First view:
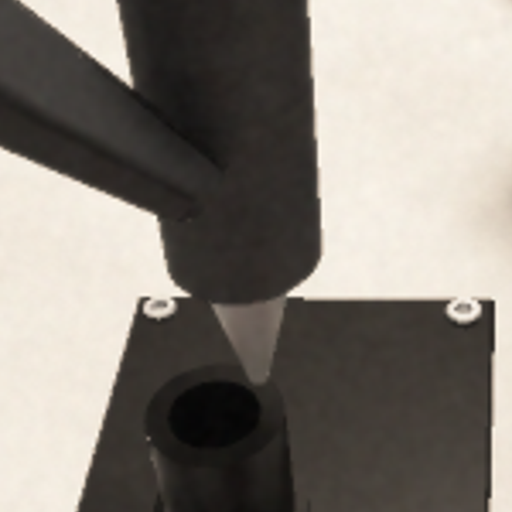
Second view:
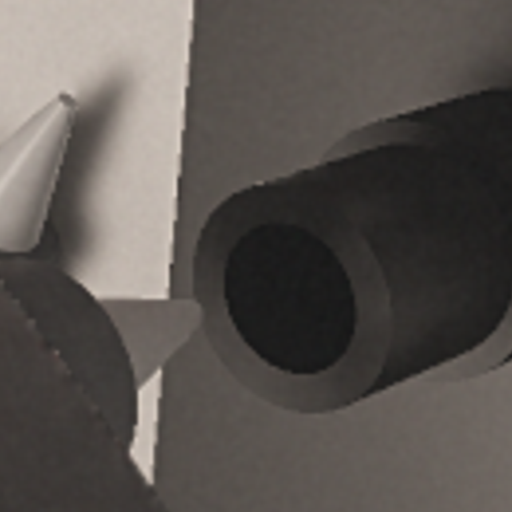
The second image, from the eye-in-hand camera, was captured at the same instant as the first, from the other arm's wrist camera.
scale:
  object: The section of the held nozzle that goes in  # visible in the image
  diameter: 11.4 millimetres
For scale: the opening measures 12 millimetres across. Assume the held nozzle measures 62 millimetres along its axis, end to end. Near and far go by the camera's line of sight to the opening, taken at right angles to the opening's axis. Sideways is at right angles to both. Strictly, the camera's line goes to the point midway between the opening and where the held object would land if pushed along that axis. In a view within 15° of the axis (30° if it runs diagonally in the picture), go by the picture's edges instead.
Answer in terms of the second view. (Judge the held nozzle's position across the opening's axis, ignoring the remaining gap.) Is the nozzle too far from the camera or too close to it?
Too far from the camera, by 6.1 mm.

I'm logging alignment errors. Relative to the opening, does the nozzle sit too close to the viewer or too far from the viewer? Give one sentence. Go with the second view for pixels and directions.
It sits too far from the viewer.
